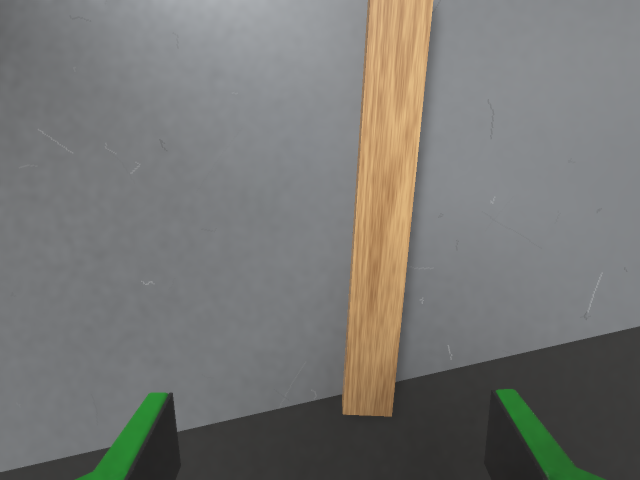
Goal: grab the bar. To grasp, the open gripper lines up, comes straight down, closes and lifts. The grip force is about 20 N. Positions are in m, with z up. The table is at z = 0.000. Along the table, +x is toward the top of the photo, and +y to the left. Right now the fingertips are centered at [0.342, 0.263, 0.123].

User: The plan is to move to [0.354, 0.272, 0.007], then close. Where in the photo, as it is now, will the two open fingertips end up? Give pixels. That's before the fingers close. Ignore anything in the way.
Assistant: [225, 247] and [387, 245]

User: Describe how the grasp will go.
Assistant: A finger hits the bar on the way in.

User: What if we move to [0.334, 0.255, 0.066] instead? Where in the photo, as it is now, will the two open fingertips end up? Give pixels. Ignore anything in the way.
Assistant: [245, 346] and [454, 344]

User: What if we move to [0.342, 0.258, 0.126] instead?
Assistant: [195, 436] and [511, 434]

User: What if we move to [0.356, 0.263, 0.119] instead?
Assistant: [177, 367] and [486, 364]

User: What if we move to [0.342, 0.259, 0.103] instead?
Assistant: [209, 383] and [475, 381]

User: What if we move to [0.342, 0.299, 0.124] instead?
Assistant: [27, 430] and [339, 428]
